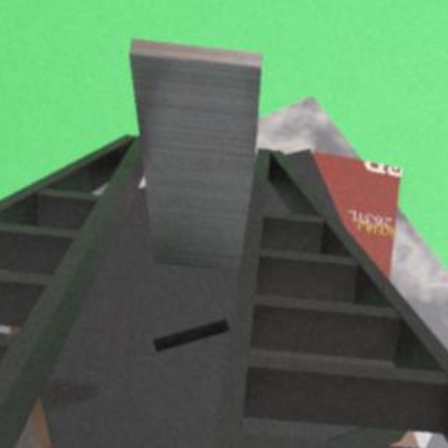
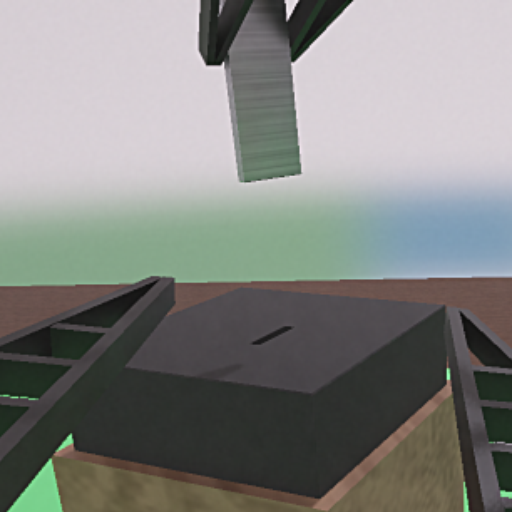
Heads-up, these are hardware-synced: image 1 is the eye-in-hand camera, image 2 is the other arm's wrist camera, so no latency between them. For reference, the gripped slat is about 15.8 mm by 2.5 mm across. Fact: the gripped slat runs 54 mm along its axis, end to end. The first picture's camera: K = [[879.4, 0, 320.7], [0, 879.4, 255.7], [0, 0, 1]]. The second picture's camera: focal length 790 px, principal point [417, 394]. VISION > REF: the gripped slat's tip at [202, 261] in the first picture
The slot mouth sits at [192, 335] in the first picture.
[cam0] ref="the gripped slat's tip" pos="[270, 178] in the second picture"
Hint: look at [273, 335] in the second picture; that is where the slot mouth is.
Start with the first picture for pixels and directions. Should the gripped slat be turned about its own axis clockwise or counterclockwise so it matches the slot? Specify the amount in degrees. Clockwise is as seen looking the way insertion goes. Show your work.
Across its lower end, its midline runs from [156, 257] to [248, 266]
Matched to the slot, that would run from [157, 274] to [245, 249]
So it's rolled about 24° clockwise
Answer: 24° counterclockwise
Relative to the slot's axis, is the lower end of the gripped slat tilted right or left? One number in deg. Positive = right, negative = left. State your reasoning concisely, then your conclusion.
Lower end at [202, 261]
50 mm back along its center line: [197, 73]
If it were straight, that would be at [212, 70]
The difference has a component of 14.9 px left
At about 8.17 px/mm, that's 14.9 / 8.17 = 1.8 mm
Its top leans asin(1.8 / 50) = 2° that way, so its lower end points right
Answer: +2
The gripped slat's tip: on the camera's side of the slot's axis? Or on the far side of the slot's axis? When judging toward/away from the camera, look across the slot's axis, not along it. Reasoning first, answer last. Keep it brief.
The first picture: lower end at [202, 261], slot at [192, 335]
The second picture: lower end at [270, 178], slot at [273, 335]
Let g be the gap along the axis, d the offset away from the first picture's camera, and s the offset to the right in the first picture
s ≈ 1.4 mm
In the first picture it looks 12.7 mm out along the axis: 0.4 g + 0.92 d - 0.01 s = 12.7
In the second picture it looks 36.6 mm out along the axis: 0.96 g + 0.23 d + 0.17 s = 36.6
Solving: g = 38.6 mm, d = -3.0 mm
Answer: camera's side
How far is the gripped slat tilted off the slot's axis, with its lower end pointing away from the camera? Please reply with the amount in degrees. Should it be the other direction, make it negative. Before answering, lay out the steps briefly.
If it were straight, the gripped slat would be seen about 28° from end-on
It's seen about 28° from end-on
Its top leans 28 - 28 = 0°
Answer: 0
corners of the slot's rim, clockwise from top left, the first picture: [152, 339], [226, 318], [231, 330], [156, 352]
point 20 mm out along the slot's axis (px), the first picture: [193, 293]
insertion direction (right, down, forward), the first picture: [-0.14, 0.48, 0.87]
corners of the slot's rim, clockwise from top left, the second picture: [249, 343], [285, 326], [295, 327], [259, 345]
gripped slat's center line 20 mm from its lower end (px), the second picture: [260, 86]
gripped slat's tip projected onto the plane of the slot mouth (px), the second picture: [284, 336]
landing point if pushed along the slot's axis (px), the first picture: [198, 348]
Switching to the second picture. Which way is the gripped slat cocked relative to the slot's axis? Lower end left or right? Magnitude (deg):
1° right
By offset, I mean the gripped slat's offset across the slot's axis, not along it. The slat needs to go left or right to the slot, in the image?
Left
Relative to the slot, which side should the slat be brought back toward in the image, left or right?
Left
